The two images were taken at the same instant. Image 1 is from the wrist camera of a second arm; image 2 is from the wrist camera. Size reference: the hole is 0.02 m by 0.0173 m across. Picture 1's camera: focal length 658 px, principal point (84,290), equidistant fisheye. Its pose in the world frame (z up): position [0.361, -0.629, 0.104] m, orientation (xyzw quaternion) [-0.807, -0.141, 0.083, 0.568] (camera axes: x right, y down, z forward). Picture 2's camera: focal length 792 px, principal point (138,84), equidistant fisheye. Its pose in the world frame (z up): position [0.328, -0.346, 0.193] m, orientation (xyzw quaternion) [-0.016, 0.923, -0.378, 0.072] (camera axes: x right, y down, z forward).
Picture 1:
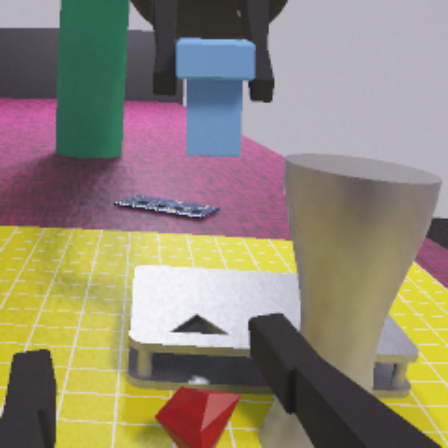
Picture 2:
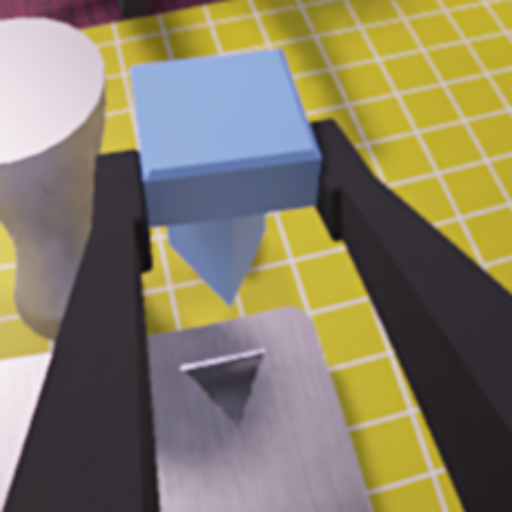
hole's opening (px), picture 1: (199,326)
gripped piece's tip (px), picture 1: (212,153)
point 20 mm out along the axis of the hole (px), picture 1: (204,271)
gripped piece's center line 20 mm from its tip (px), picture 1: (214,92)
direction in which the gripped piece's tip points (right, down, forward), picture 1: [0.03, 0.92, 0.40]
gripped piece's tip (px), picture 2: (221,261)
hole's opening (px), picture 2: (227,381)
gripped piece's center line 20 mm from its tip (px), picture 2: (220,184)
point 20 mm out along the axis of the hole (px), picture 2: (225,345)
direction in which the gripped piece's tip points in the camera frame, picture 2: [0.08, 0.75, 0.65]
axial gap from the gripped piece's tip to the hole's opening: 59 mm
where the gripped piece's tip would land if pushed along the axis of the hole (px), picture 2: (229,391)
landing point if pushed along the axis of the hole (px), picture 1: (199,323)
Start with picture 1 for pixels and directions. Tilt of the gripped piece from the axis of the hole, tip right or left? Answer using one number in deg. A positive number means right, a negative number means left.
2
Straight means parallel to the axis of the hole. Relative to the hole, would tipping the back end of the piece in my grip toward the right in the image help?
Yes
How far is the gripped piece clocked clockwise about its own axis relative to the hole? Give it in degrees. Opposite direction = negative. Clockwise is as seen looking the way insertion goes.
3
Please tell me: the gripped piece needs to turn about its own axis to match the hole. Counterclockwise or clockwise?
counterclockwise
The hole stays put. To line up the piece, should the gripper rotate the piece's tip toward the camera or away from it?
Rotate the tip 4° toward the camera.
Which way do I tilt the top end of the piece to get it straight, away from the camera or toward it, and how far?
Away from the camera, 4 degrees
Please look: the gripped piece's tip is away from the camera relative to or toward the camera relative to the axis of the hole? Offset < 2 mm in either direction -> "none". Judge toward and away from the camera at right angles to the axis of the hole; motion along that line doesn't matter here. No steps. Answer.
away
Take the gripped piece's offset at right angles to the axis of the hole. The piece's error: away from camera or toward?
Away from the camera.
